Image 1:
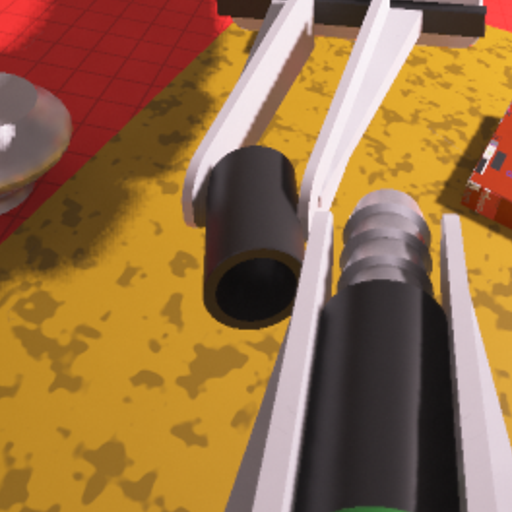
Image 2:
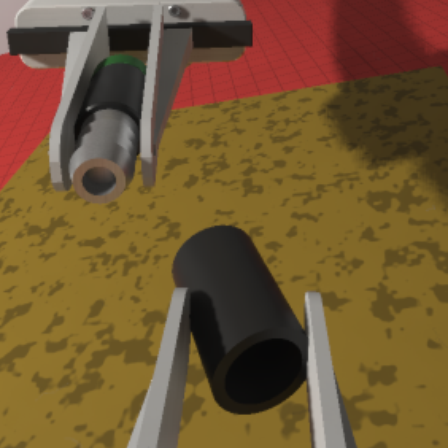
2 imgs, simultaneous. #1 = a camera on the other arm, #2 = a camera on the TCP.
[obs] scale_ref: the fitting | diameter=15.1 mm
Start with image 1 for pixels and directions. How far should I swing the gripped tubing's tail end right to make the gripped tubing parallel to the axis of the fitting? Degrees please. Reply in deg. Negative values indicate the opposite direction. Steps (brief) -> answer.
Leading end at x=256, y=290
30 mm back along its center line: x=252, y=186
If it were straight, that would be at x=282, y=184
The difference has a component of 29.6 px left
At about 4.31 px/mm, that's 29.6 / 4.31 = 6.9 mm
Its tail end leans asin(6.9 / 30) = 13° that way, so its leading end points right
Final answer: 13
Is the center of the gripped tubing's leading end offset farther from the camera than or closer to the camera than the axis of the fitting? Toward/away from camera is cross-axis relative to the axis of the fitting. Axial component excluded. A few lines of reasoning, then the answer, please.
Image 1: leading end at x=256, y=290, fitting at x=387, y=216
Image 2: leading end at x=213, y=261, fitting at x=99, y=181
Let g be the gap along the axis, d the offset away from image 1's camera, and s the offset to the right in image 1
s ≈ -21.7 mm
In image 1 it looks -14.1 mm out along the axis: 0.67 g - 0.74 d - 0.09 s = -14.1
In image 2 it looks 13.1 mm out along the axis: 0.54 g + 0.77 d + 0.35 s = 13.1
Solving: g = 3.2 mm, d = 24.6 mm
Final answer: Farther
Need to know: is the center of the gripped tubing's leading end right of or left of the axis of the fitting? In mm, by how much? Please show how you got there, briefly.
Leading end at x=256, y=290, fitting at x=387, y=216
Gap along the axis ≈ 3.2 mm
Pushed straight on, it lands at x=253, y=304
Its miss has a component of 119.4 px left
Scale that way ≈ 5.51 px/mm
Offset = 119.4 / 5.51 = 21.7 mm
Final answer: 21.7 mm left
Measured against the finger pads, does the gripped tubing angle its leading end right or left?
Right
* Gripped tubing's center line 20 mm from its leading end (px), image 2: x=242, y=325
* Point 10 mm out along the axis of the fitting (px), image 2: x=93, y=207
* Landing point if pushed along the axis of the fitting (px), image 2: x=213, y=252
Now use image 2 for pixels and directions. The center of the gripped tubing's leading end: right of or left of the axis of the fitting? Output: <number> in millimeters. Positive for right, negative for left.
26.9
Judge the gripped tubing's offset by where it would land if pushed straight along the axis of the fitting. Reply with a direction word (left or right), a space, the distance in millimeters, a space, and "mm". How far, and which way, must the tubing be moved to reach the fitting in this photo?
left 26.9 mm
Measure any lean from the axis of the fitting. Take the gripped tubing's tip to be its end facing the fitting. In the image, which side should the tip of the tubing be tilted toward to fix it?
Right
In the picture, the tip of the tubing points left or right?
left
